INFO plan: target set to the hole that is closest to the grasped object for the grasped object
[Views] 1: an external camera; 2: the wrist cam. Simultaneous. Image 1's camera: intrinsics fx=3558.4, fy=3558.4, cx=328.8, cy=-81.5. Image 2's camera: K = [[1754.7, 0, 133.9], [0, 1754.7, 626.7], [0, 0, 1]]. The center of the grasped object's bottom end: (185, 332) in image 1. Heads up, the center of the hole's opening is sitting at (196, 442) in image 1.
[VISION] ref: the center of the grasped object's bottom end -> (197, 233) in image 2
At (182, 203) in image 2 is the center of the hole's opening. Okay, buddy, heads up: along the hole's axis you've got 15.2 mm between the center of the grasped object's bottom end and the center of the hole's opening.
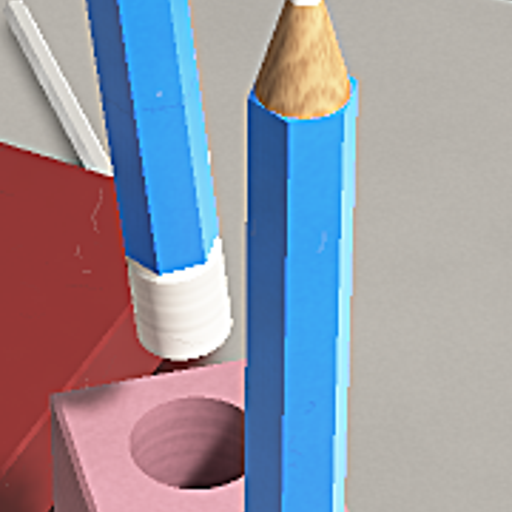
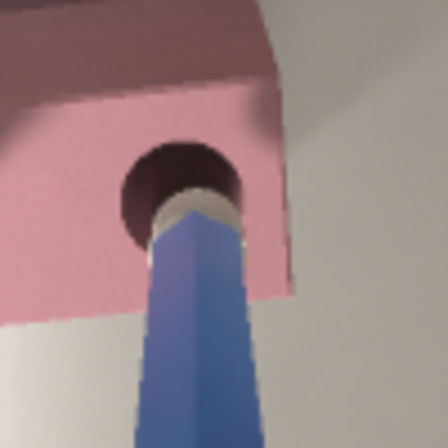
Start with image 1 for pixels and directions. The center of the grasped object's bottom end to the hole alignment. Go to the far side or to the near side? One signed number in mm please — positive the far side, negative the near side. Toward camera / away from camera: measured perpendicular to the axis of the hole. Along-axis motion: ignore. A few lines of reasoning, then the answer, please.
Image 1: leading end at (185, 332), hole at (196, 442)
Image 2: leading end at (197, 233), hole at (182, 203)
Let g be the gap along the axis, d the offset away from image 1's camera, and s the offset to the right in image 1
s ≈ -1.2 mm
In image 1 it looks 12.0 mm out along the axis: 0.73 g + 0.68 d = 12.0
In image 2 it looks 1.5 mm across the axis (right is positive): 0.97 d - 0.24 s = 1.5
Solving: g = 15.3 mm, d = 1.2 mm
=> -1.2
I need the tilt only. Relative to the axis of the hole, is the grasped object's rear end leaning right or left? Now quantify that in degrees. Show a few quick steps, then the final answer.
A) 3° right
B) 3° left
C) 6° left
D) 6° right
Leading end at (185, 332)
30 mm back along its center line: (155, 125)
If it were straight, that would be at (184, 116)
The difference has a component of 29.5 px left
At about 9.54 px/mm, that's 29.5 / 9.54 = 3.1 mm
Its rear end leans asin(3.1 / 30) = 6° that way, so its leading end points right
=> C
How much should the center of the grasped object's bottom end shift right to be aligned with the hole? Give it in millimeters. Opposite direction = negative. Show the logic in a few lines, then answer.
Leading end at (185, 332), hole at (196, 442)
Gap along the axis ≈ 15.2 mm
Pushed straight in, it lands at (185, 435)
Its miss has a component of 10.6 px left
Scale that way ≈ 8.92 px/mm
Offset = 10.6 / 8.92 = 1.2 mm
=> 1.2
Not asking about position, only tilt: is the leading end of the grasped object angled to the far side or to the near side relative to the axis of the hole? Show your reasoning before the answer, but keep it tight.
Leading end at (185, 332)
30 mm back along its center line: (155, 125)
If it were straight, that would be at (184, 116)
The difference has a component of 8.0 px to the near side
At about 5.85 px/mm, that's 8.0 / 5.85 = 1.4 mm
Its rear end leans asin(1.4 / 30) = 3° that way, so its leading end points to the far side
=> Far side
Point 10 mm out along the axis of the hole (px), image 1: (196, 375)
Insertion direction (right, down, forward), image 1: [-0.02, 0.82, 0.57]
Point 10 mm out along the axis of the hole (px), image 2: (184, 228)
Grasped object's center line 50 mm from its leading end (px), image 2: (199, 349)
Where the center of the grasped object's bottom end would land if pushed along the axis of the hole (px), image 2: (193, 194)
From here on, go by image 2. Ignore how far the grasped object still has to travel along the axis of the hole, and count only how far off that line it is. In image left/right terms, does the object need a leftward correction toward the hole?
Yes
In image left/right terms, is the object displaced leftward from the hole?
No
